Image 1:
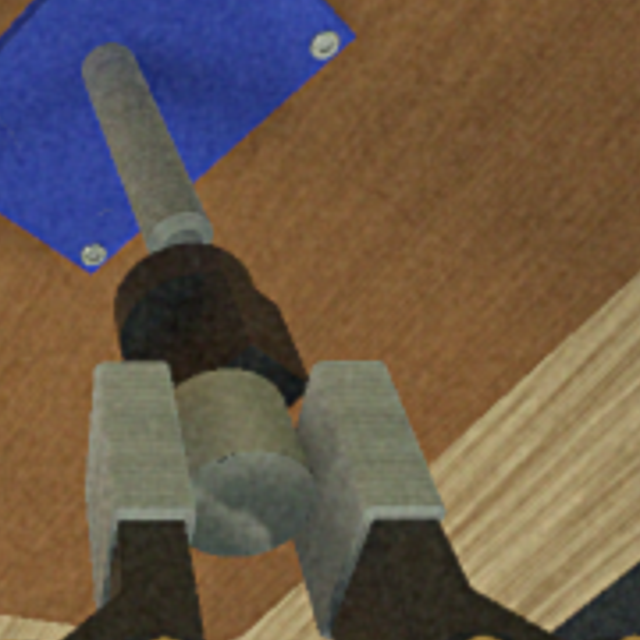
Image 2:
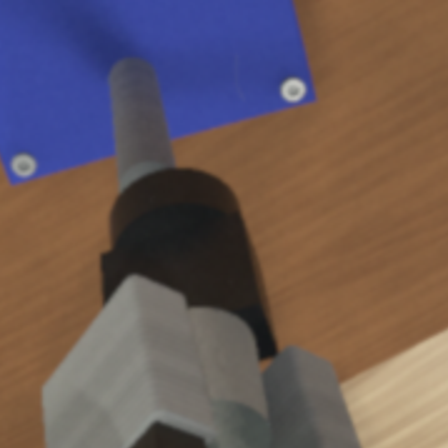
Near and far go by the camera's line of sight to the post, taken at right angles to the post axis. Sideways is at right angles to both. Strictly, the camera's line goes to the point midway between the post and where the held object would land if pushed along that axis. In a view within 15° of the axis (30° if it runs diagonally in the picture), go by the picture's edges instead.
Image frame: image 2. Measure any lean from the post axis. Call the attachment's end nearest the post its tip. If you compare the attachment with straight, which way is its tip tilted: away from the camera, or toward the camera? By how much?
Toward the camera, 10.8 degrees

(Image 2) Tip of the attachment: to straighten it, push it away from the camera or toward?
Away

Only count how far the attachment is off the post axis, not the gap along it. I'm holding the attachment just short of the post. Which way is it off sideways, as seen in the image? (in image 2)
Right.

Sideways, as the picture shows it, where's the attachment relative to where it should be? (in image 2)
Too far right
